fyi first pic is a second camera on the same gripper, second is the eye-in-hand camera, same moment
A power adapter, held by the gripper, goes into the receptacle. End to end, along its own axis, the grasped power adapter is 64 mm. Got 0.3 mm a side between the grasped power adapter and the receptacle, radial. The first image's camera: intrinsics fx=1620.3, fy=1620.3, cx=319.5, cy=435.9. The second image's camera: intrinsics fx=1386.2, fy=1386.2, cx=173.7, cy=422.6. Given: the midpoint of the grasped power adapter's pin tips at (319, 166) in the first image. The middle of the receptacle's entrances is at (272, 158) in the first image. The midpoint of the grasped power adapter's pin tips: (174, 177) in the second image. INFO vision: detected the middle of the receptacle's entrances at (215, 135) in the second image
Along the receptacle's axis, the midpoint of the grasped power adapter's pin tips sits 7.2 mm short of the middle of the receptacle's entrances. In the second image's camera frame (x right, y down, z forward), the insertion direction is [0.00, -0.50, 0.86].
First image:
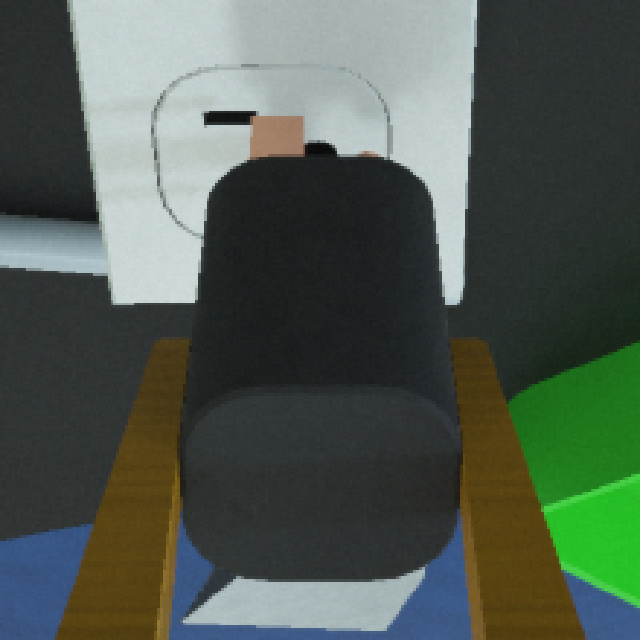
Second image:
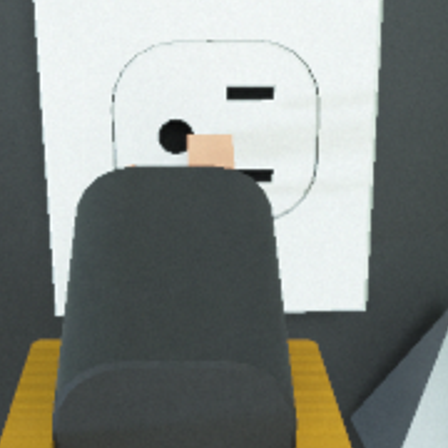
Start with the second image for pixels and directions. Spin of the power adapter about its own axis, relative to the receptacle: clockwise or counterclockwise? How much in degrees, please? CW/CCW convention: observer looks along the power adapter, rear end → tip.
Clockwise, 1°
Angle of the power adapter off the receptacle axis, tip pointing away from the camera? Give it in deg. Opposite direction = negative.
-7
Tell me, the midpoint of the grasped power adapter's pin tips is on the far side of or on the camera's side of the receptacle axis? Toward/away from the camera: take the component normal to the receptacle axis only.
Far side
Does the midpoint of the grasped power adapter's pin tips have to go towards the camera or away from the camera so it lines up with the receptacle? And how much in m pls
Towards, 0.0036 m
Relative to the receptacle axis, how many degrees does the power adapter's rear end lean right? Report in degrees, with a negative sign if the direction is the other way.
0
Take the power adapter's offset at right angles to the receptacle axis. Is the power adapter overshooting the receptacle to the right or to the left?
left
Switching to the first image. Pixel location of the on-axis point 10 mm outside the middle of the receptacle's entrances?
(270, 205)
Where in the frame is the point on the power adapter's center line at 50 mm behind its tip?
(320, 404)
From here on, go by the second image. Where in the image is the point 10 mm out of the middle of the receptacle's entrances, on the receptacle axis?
(217, 158)
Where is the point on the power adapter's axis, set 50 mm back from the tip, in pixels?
(174, 379)
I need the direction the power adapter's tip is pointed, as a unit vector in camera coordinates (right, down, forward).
[0.00, -0.61, 0.79]
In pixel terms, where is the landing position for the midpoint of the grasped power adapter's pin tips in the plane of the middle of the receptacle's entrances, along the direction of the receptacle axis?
(174, 160)
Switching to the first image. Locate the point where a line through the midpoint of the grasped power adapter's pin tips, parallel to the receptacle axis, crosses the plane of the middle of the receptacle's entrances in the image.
(319, 133)
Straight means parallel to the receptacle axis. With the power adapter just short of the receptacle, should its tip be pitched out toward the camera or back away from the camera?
Out toward the camera
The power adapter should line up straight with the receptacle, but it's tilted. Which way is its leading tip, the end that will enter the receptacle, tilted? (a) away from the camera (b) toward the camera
a
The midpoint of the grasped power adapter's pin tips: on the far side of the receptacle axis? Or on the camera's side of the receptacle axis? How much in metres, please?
Camera's side, 0.0040 m
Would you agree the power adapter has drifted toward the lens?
Yes
